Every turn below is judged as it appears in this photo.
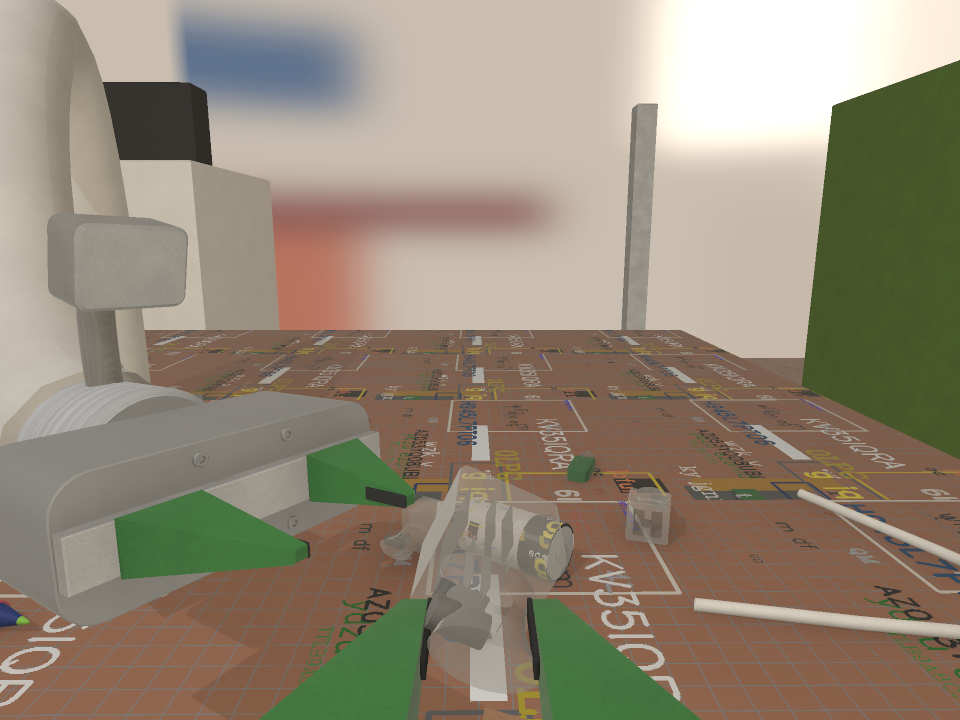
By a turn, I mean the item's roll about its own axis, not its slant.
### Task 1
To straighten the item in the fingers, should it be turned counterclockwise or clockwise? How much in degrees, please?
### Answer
counterclockwise, 25°
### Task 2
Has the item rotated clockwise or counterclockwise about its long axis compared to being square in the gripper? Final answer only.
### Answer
clockwise
